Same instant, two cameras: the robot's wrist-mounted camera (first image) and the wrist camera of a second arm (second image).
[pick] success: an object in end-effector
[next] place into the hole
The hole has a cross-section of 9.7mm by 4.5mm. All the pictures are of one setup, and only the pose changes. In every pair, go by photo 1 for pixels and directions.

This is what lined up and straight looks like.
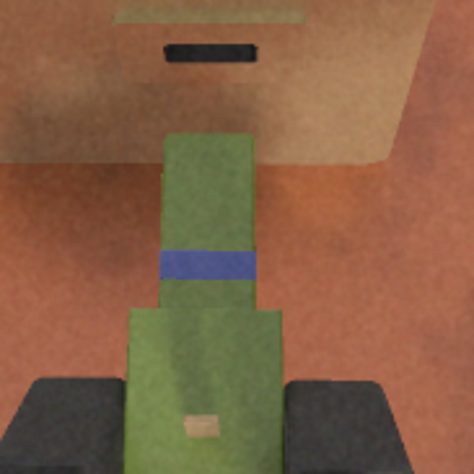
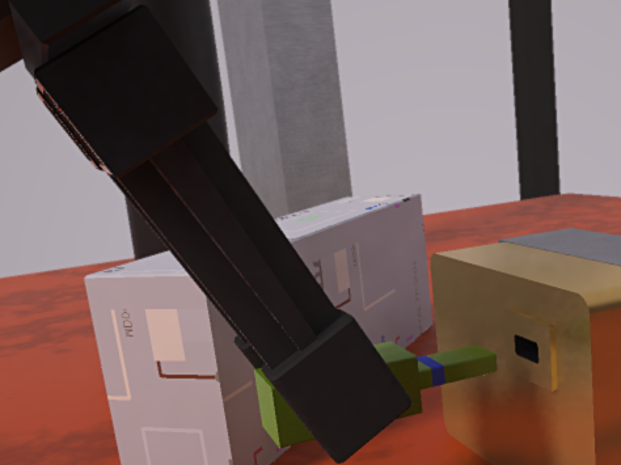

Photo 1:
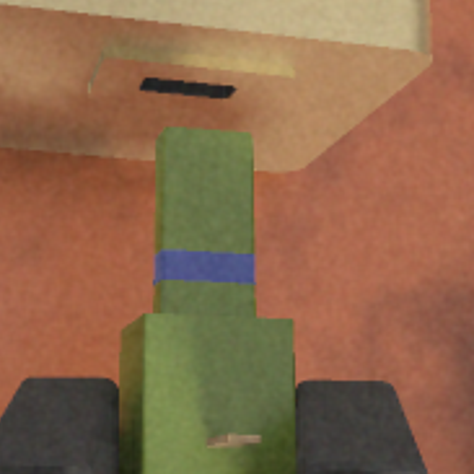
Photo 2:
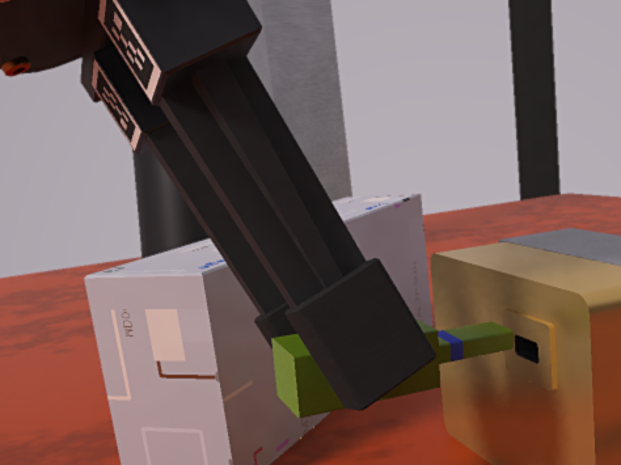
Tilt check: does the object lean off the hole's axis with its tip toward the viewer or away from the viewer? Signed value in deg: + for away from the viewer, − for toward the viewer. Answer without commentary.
1

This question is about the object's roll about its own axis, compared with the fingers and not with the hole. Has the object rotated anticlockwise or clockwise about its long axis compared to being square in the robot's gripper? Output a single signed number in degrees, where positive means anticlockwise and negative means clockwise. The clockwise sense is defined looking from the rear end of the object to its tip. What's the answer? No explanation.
-16
